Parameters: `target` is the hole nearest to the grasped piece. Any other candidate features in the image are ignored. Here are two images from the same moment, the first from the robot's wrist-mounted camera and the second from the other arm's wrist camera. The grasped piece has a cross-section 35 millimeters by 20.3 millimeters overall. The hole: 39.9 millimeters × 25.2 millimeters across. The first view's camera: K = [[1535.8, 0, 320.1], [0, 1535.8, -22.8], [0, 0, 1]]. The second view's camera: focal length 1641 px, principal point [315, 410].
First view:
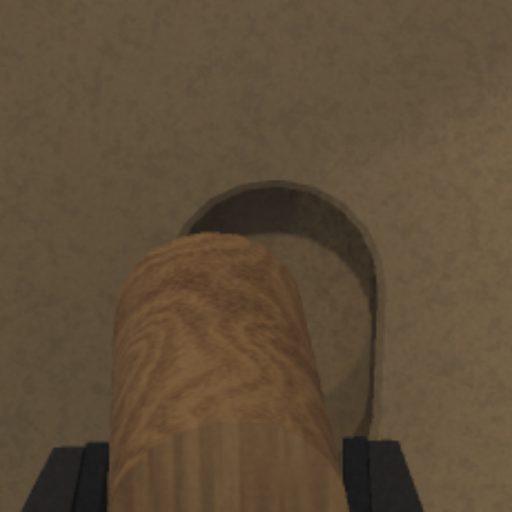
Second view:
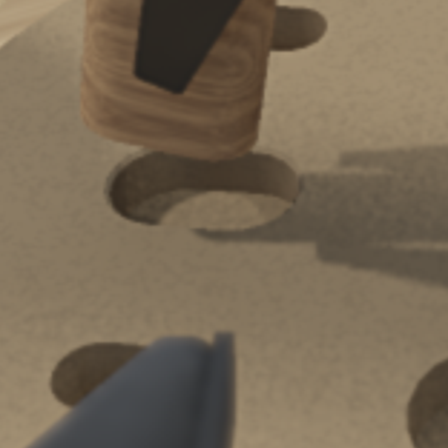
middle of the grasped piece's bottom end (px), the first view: [210, 382]
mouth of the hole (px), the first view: [272, 351]
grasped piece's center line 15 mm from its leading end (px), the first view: [217, 457]
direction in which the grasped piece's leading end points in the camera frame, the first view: [-0.12, -0.24, 0.96]
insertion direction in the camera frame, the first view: [-0.01, -0.02, 1.00]
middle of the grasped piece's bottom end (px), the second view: [169, 122]
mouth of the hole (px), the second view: [202, 184]
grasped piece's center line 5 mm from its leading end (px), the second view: [171, 100]
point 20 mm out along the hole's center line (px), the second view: [187, 105]
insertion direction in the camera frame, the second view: [0.10, 0.68, 0.73]
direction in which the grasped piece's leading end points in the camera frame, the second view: [-0.14, 0.72, 0.68]
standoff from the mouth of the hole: 2.05 cm
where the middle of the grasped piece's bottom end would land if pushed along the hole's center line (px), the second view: [186, 203]
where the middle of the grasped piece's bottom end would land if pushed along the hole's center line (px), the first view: [221, 334]
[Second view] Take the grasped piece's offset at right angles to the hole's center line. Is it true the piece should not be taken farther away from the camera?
No
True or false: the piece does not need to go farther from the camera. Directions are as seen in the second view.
False
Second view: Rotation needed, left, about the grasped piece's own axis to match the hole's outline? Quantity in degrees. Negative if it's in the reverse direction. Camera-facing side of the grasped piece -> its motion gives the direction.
+3
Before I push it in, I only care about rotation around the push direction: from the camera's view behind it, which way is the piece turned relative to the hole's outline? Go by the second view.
Counterclockwise
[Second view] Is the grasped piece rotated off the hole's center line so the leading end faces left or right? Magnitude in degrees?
14 degrees left
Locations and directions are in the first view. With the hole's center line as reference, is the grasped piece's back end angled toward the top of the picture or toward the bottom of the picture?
down
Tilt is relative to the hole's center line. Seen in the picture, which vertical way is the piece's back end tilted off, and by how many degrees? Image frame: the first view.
Down, 13°
